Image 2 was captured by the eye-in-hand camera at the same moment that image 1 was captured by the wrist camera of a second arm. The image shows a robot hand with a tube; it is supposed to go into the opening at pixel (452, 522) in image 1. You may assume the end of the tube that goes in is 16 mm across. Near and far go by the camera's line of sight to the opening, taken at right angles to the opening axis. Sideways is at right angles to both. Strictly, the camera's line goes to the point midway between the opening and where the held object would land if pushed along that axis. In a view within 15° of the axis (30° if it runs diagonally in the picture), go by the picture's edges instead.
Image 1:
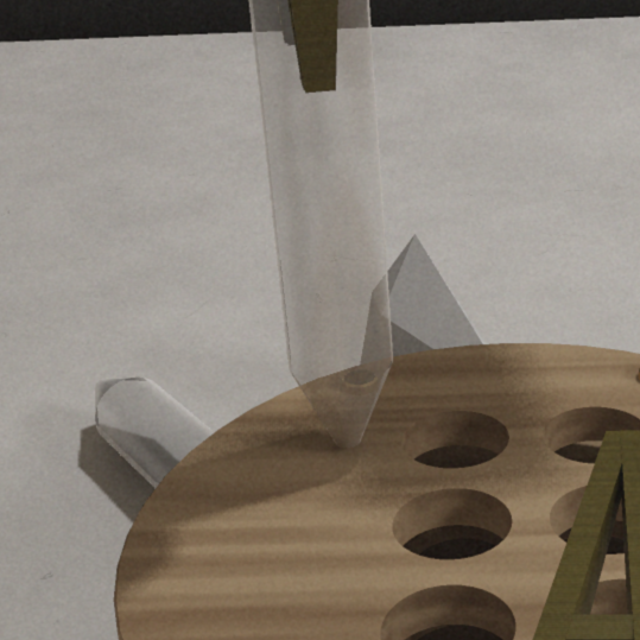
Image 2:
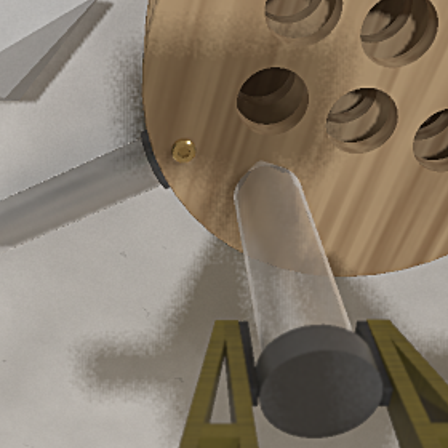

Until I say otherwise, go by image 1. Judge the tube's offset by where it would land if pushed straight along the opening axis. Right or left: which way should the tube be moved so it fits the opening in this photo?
right

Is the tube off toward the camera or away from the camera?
away from the camera

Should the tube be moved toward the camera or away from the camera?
toward the camera

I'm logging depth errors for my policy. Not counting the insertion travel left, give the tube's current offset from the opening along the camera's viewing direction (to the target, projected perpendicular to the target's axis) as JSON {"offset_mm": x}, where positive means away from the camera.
{"offset_mm": 22.3}
